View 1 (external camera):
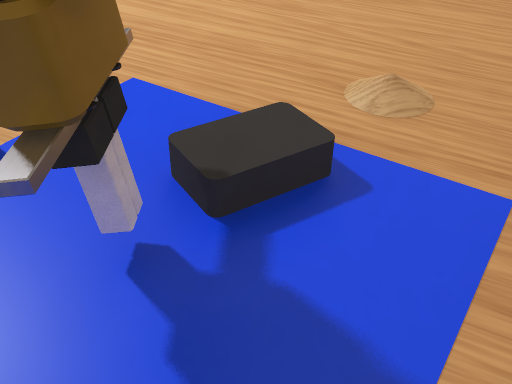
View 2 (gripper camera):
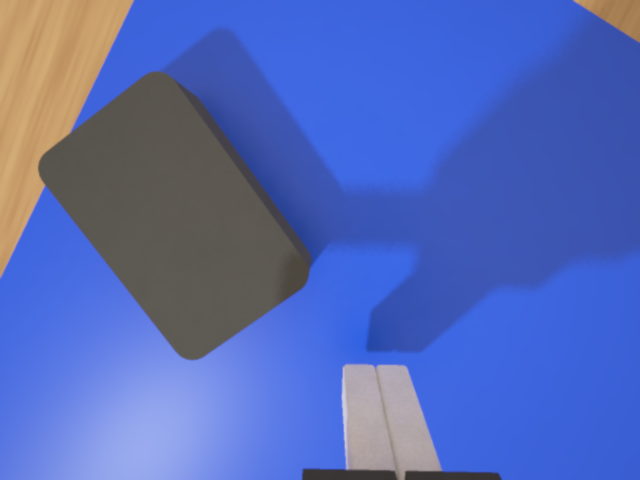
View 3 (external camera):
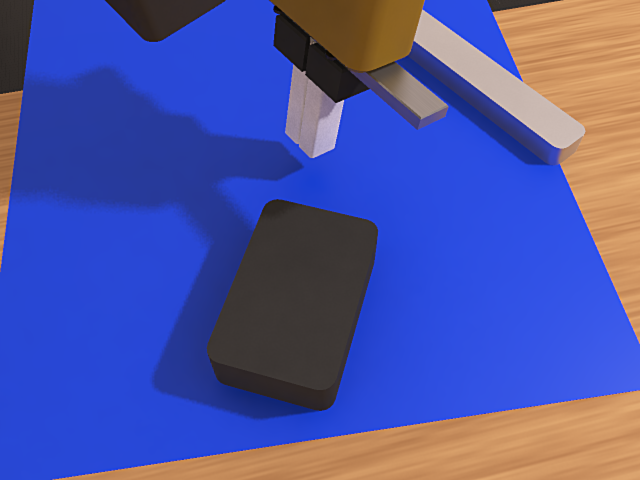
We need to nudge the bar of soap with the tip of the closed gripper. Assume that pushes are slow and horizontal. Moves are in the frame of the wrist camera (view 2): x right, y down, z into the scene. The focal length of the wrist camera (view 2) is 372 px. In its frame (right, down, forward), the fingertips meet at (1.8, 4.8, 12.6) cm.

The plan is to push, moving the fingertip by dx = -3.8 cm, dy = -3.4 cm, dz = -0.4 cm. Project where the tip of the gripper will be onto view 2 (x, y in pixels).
(260, 283)

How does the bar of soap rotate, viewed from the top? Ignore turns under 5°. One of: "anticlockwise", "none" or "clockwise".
none
